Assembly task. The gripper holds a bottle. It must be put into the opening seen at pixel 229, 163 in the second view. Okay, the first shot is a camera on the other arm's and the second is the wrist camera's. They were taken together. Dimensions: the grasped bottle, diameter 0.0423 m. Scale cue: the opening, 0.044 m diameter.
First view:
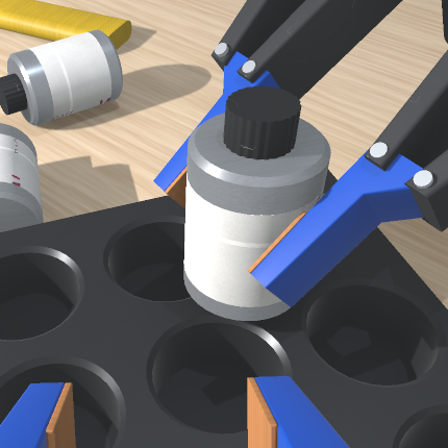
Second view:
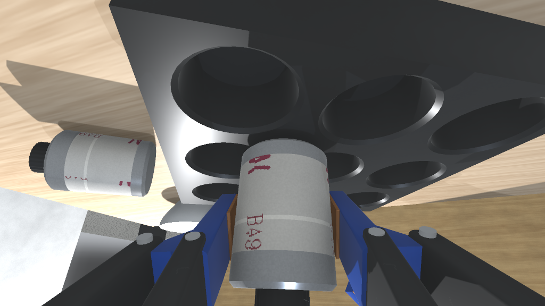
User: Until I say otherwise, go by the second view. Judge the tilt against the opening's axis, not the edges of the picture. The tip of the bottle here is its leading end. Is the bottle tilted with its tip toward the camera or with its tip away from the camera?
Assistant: It's tilted 2° with its tip away from the camera.
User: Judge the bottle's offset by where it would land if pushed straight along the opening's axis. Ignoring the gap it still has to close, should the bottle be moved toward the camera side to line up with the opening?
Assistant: No
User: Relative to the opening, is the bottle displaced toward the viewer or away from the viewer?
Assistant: Toward the viewer
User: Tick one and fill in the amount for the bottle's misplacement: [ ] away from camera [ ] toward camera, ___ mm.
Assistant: Toward camera, 16.9 mm
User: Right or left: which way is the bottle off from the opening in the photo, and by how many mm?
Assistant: Right, 29.1 mm
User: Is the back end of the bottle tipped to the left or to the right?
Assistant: left
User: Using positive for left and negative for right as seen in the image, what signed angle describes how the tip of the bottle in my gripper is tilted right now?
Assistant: -3°
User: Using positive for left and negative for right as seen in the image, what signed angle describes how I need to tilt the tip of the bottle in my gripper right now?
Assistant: 3°
